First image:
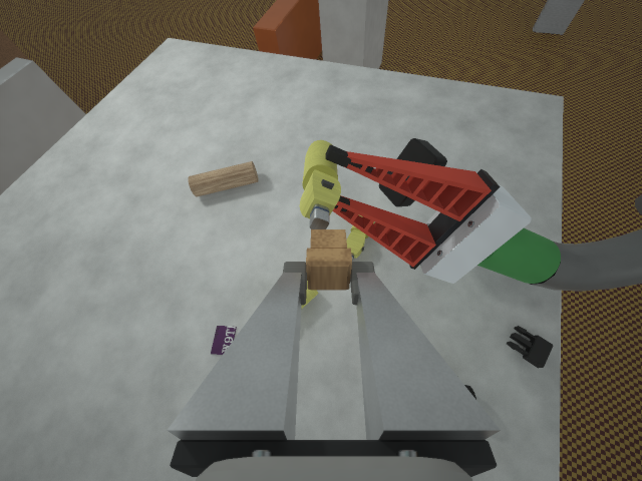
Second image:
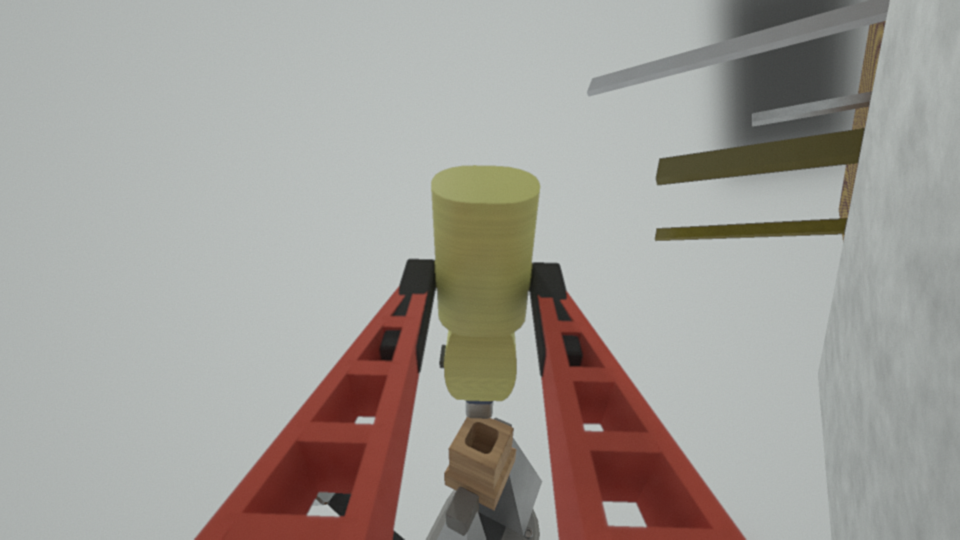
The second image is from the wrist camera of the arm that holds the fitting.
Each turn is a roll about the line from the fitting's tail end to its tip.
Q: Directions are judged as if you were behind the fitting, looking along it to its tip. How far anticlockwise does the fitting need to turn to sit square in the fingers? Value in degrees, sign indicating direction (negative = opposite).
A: 0
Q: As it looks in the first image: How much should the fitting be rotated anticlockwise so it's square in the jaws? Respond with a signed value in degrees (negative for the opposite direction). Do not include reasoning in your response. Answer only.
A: 0
